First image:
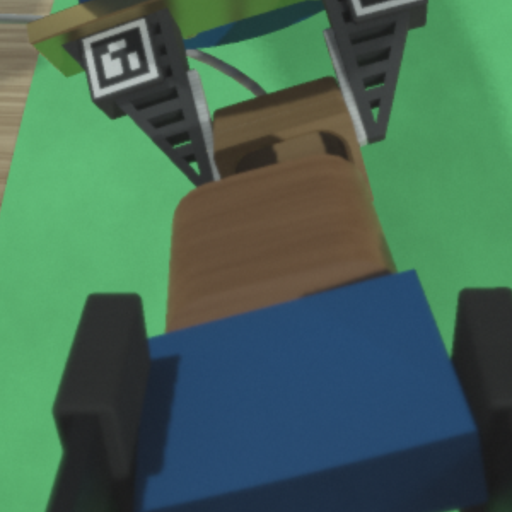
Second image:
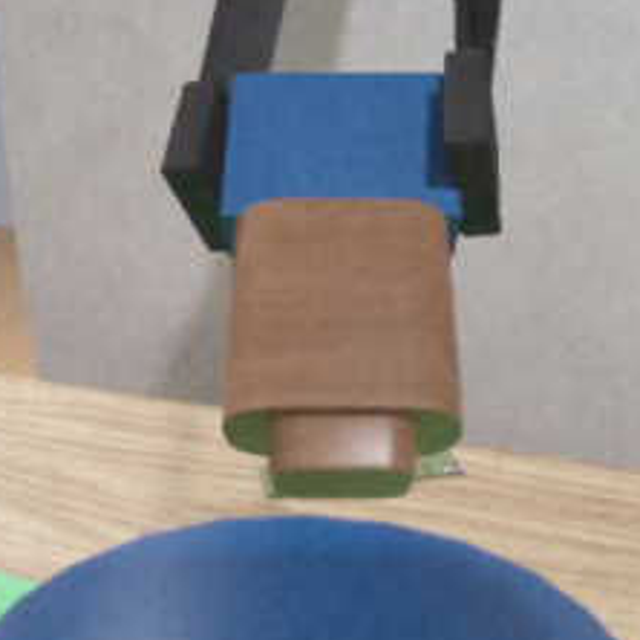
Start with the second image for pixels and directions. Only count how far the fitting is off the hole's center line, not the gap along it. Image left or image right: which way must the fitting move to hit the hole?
Image left
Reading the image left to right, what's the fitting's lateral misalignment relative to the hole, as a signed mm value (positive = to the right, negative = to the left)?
+5.6 mm
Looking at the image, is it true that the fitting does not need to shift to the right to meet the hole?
Yes
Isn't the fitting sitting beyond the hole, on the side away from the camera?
No
